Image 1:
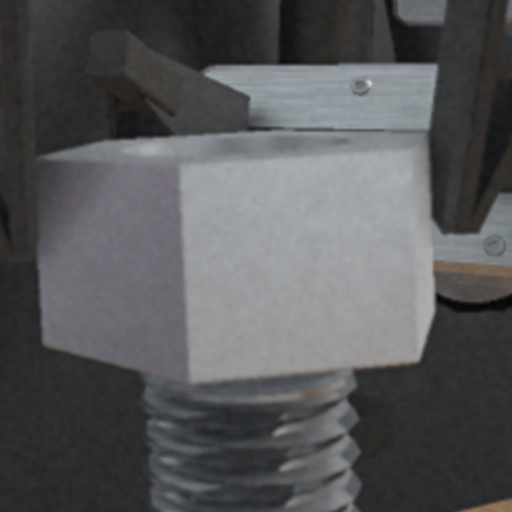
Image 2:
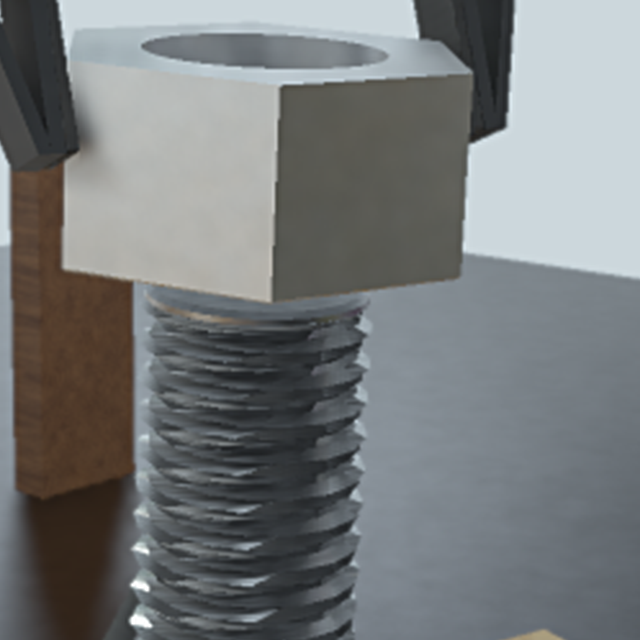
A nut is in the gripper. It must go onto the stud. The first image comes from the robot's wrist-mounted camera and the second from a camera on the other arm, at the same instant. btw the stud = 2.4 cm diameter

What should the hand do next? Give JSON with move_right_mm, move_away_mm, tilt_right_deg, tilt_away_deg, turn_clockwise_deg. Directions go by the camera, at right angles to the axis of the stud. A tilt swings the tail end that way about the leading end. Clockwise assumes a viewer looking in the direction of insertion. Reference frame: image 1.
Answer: {"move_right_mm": -0.1, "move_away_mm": 0.3, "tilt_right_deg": 0, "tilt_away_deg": 0, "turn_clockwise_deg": 0}
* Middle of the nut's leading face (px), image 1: (243, 329)
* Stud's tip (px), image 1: (244, 360)
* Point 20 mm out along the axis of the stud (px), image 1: (236, 181)
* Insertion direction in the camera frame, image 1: [0.06, 1.00, 0.06]
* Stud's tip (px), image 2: (257, 283)
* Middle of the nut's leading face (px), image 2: (257, 248)
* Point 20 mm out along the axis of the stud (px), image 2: (265, 90)
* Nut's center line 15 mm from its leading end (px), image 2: (263, 103)
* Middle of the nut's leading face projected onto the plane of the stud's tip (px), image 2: (256, 282)
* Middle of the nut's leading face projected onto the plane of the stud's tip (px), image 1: (244, 361)
